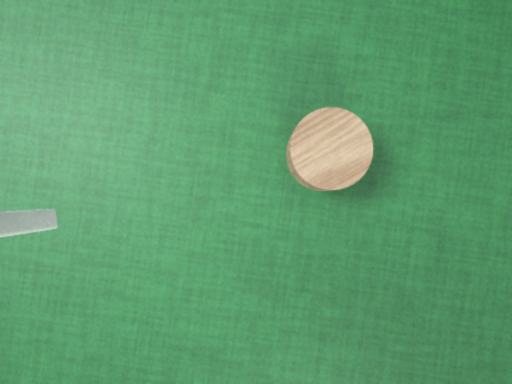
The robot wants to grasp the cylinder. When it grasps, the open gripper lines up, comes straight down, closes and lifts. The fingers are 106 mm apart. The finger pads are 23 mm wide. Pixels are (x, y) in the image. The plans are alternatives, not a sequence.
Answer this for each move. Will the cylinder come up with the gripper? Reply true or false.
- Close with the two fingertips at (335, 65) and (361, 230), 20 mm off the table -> true
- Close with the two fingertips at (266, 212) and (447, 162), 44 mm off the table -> false
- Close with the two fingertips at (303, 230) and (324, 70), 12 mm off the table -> true
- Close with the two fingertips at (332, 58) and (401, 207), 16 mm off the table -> false
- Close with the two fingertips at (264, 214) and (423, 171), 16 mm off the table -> false
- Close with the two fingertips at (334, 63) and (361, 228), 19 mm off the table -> true
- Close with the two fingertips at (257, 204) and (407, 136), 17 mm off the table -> true
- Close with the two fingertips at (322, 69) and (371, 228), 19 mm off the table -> true
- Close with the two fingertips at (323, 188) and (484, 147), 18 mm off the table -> false
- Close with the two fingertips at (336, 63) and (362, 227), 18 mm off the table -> true
